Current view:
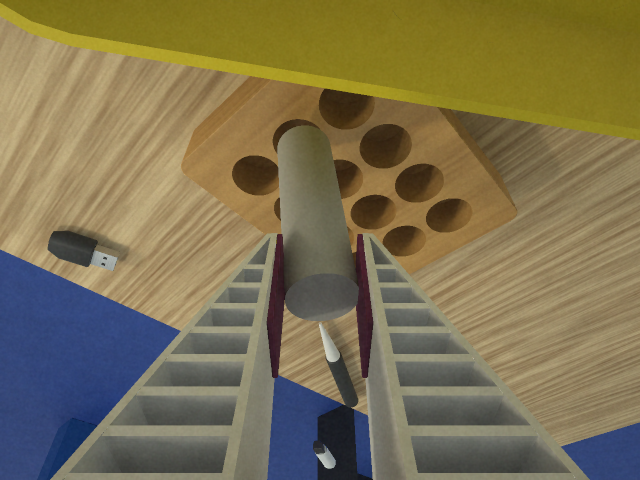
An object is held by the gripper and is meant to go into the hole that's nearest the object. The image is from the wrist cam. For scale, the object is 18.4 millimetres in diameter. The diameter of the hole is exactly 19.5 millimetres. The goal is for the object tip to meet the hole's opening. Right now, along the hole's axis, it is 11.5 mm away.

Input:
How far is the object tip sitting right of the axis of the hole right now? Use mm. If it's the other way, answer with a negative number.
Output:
+1.9
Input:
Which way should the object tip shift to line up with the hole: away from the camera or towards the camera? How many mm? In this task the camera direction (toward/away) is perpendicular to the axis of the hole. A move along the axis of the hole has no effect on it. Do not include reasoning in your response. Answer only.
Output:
Away, 4.8 mm
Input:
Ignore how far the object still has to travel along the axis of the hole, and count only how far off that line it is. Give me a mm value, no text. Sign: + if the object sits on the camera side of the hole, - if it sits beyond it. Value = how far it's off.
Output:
4.8
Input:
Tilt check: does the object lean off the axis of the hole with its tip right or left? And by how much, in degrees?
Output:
Left, 5°
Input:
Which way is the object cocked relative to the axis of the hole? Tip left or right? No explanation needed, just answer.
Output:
Left
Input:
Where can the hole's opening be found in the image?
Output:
[298, 142]
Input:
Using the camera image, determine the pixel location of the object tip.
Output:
[304, 149]
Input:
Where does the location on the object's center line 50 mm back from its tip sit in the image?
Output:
[317, 252]
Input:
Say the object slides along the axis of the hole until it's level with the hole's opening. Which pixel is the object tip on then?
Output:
[304, 131]
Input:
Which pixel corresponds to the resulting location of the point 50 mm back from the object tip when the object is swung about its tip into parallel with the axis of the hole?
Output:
[299, 253]
